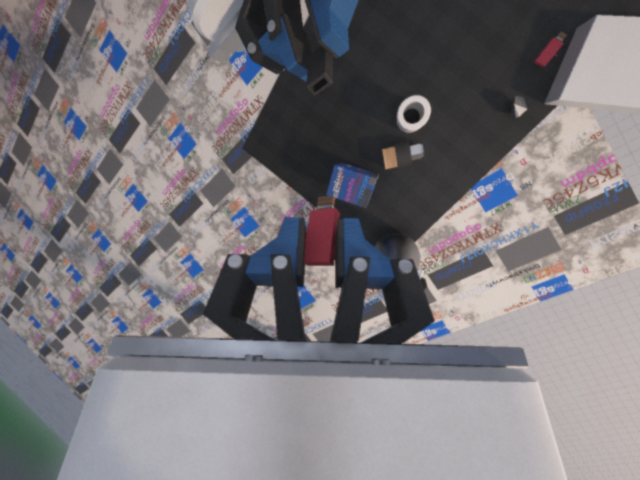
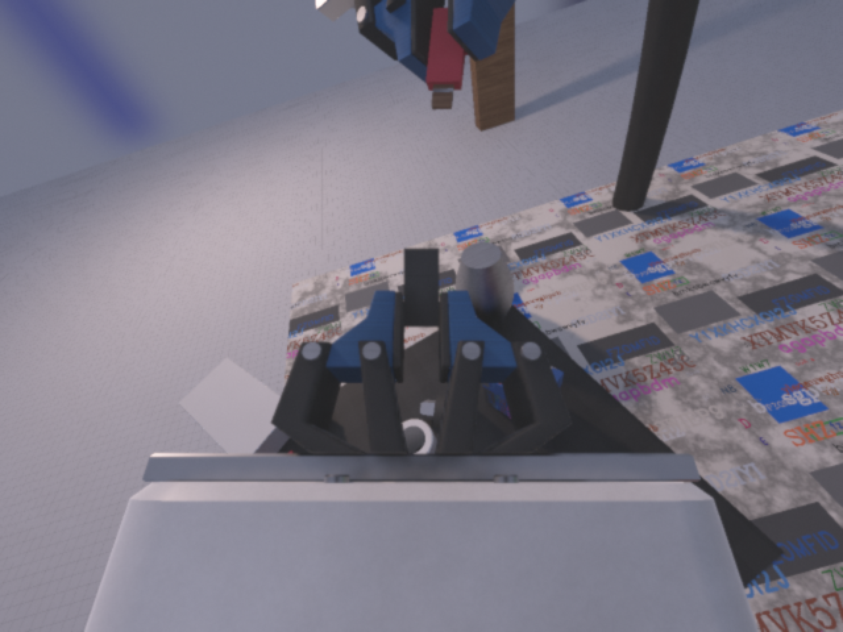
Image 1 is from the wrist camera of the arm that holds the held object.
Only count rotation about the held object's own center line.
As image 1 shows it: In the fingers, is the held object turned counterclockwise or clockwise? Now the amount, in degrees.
counterclockwise, 24.7°
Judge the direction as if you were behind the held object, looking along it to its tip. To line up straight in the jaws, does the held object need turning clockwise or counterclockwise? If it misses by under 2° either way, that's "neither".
clockwise
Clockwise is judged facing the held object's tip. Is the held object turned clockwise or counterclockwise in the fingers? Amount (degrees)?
clockwise, 24.7°
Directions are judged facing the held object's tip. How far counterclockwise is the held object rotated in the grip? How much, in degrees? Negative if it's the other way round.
-24.7
